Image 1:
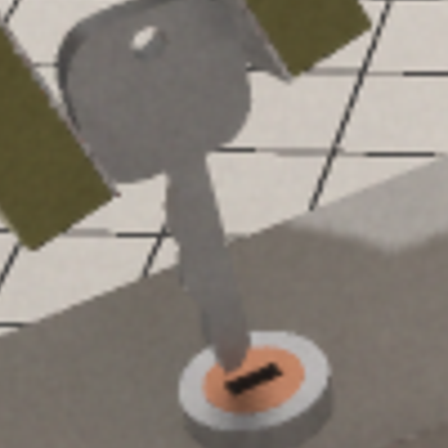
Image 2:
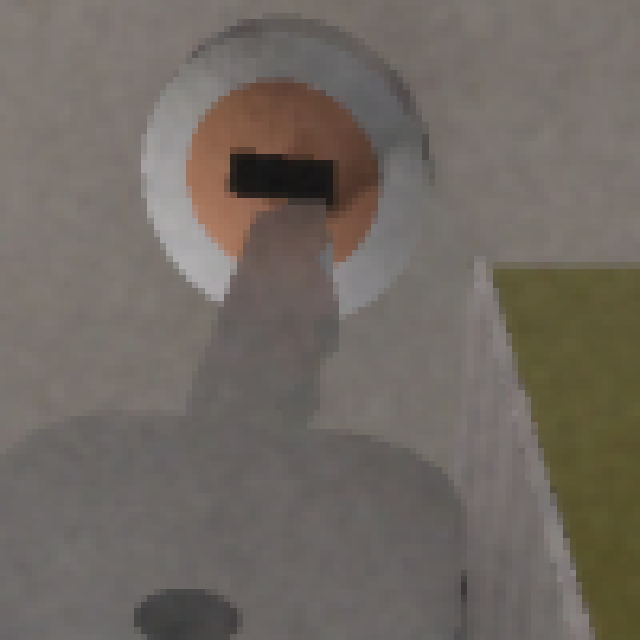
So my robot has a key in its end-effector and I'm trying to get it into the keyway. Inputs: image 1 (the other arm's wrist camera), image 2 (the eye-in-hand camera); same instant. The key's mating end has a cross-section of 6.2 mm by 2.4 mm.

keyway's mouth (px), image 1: (253, 379)
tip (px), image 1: (229, 366)
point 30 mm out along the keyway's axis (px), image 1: (205, 178)
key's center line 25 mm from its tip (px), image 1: (185, 197)
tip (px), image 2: (310, 220)
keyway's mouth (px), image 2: (282, 178)
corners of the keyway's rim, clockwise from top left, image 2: (229, 148), (336, 160), (335, 207), (228, 195)
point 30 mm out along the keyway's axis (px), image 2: (206, 374)
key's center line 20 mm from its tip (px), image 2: (271, 360)
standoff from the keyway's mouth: 1.8 mm
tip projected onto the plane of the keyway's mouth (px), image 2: (313, 211)
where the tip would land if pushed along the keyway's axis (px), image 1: (231, 378)
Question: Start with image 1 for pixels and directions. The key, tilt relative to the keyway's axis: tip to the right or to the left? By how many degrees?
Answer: right, 1°
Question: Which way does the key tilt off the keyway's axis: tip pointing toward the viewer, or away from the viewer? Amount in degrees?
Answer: toward, 1°
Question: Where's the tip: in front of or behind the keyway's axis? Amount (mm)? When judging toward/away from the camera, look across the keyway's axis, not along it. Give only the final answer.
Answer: behind, 1.2 mm
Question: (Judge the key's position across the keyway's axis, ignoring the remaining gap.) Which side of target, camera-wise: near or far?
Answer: Far.
